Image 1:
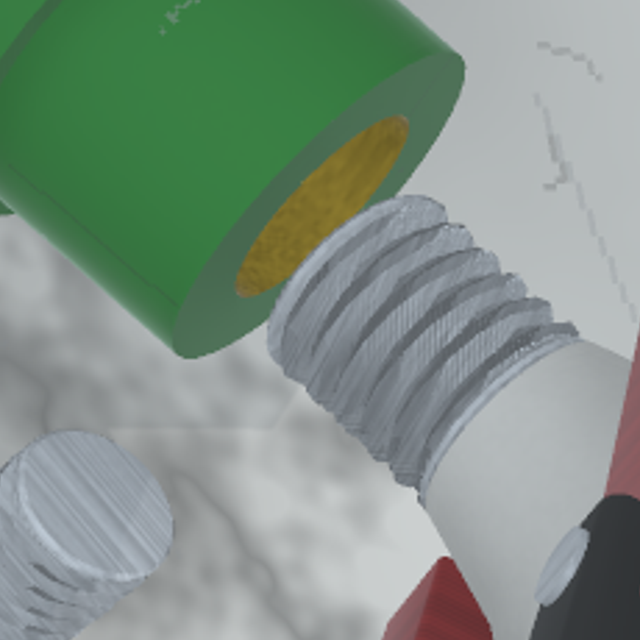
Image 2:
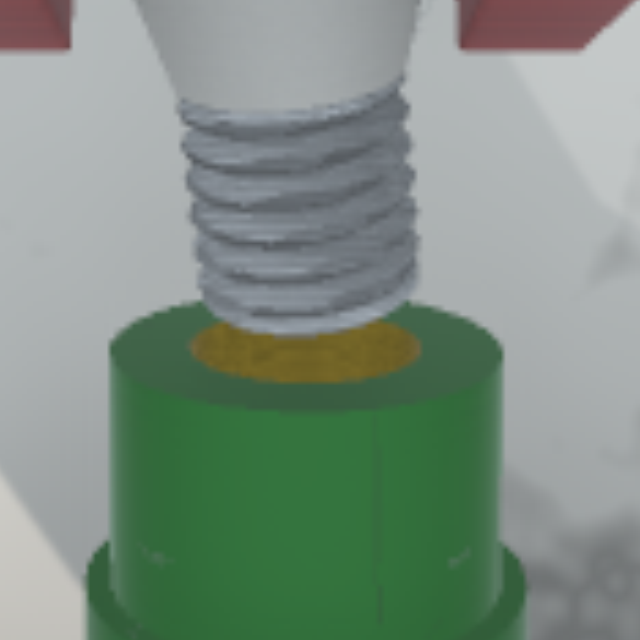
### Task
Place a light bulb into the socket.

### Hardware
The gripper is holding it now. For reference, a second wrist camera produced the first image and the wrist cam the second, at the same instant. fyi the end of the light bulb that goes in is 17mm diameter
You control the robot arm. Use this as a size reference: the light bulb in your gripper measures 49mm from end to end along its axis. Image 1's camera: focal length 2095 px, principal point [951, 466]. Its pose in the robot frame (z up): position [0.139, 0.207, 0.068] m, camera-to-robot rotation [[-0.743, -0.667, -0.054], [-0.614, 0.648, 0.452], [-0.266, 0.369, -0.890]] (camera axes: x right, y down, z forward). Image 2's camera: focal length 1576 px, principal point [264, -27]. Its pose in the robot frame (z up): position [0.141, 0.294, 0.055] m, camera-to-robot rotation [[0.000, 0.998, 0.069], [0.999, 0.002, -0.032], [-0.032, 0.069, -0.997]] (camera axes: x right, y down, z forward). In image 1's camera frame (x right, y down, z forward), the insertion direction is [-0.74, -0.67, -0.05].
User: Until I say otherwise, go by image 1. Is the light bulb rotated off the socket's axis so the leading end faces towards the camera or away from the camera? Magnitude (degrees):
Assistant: 12 degrees away
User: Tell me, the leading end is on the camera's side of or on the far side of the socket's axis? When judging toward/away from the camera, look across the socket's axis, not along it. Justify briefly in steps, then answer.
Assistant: Image 1: leading end at [352, 277], socket at [323, 207]
Image 2: leading end at [310, 286], socket at [305, 344]
Let g be the gap along the axis, d the offset away from image 1's camera, and s the offset downward in image 1
s ≈ 2.5 mm
In image 1 it looks 4.8 mm out along the axis: 0.97 g + 0.24 d = 4.8
In image 2 it looks 0.4 mm across the axis (right is positive): 0.56 d + 0.83 s = 0.4
Solving: g = 5.7 mm, d = -3.0 mm
=> Camera's side
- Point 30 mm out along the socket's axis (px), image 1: [628, 476]
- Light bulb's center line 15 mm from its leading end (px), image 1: [496, 413]
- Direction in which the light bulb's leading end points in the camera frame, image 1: [-0.73, -0.66, 0.16]
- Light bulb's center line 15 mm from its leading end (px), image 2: [291, 96]
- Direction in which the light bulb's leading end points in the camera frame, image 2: [0.10, 0.96, 0.25]
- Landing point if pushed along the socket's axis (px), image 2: [310, 360]
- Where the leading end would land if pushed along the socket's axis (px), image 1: [292, 224]
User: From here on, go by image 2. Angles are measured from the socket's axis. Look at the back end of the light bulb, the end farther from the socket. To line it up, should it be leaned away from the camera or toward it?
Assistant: Away
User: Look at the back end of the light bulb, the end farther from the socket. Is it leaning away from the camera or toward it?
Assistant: Toward it
